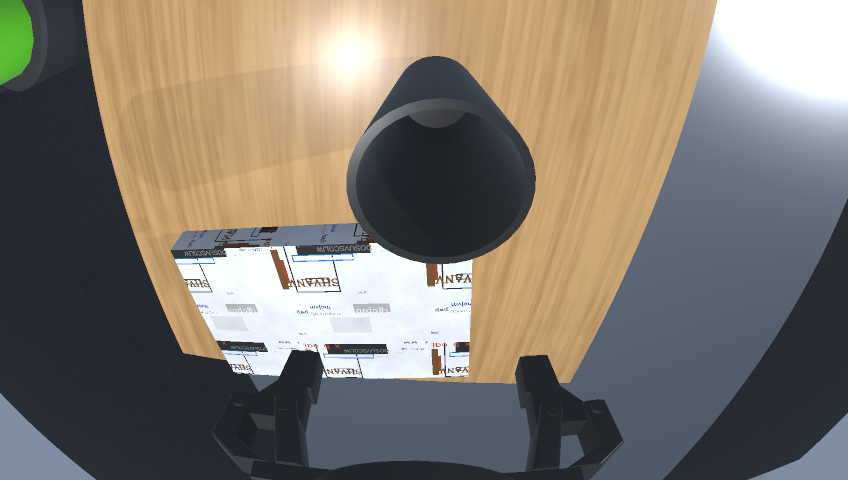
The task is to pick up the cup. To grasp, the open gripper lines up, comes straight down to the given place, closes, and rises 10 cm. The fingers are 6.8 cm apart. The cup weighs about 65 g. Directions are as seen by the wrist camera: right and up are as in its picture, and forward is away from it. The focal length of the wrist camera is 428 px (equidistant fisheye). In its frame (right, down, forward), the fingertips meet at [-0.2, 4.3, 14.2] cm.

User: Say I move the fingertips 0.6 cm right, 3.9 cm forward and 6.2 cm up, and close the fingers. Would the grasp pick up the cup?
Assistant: Yes

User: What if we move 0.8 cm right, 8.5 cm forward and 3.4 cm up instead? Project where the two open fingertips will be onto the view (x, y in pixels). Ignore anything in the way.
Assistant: [373, 255] and [499, 257]

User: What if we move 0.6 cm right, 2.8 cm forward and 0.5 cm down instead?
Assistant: [351, 353] and [515, 356]
